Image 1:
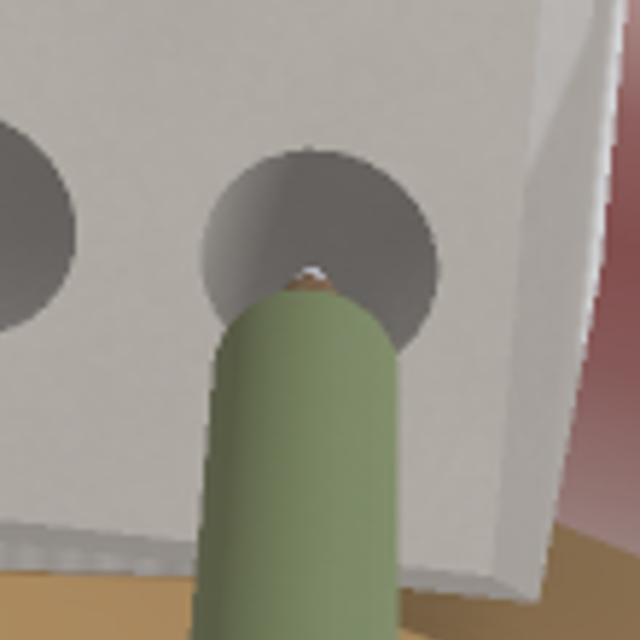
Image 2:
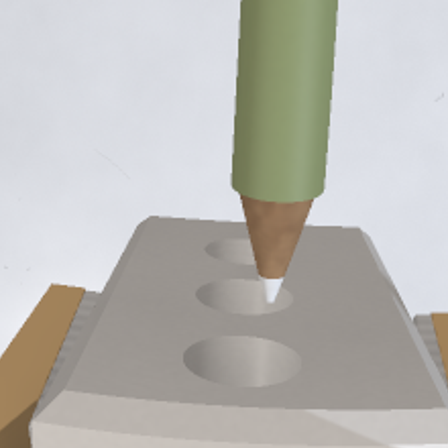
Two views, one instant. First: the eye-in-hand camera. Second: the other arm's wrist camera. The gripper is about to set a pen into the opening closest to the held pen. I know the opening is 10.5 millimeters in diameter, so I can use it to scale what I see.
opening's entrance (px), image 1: (319, 264)
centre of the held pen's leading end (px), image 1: (311, 275)
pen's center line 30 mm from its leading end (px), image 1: (296, 587)
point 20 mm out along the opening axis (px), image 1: (261, 451)
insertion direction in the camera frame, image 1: [0.07, -0.56, 0.83]
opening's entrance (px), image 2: (242, 359)
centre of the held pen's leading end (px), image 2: (269, 300)
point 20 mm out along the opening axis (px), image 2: (256, 142)
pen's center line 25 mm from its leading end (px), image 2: (288, 13)
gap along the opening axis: 6 mm
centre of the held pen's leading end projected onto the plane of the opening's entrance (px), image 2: (265, 362)
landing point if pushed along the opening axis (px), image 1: (327, 222)
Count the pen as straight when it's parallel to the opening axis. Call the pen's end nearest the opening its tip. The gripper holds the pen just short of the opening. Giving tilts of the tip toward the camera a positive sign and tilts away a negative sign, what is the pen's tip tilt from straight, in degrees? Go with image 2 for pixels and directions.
-6°
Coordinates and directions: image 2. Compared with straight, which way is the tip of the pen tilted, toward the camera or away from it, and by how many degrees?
Away from the camera, 6°
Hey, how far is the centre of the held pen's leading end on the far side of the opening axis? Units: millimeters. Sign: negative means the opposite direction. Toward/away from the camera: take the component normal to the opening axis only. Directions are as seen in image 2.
0
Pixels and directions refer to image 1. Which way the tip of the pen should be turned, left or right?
It should be turned to the right.
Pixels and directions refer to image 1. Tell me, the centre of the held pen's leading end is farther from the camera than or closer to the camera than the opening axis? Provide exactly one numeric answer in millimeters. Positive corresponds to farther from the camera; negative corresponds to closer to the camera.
-2
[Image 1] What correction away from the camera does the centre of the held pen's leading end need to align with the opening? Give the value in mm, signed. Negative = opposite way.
2
